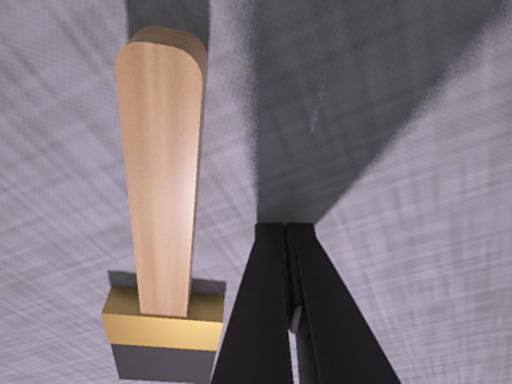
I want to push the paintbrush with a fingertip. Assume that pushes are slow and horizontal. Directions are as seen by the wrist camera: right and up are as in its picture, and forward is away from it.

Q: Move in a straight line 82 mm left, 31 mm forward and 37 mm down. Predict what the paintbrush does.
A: It slides, and turns counterclockwise by about 35° (seen from above).

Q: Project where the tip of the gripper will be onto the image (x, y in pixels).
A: (90, 311)

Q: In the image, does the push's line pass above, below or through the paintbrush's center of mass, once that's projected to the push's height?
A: Above it

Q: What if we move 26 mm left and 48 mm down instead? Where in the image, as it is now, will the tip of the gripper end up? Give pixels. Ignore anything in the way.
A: (209, 377)
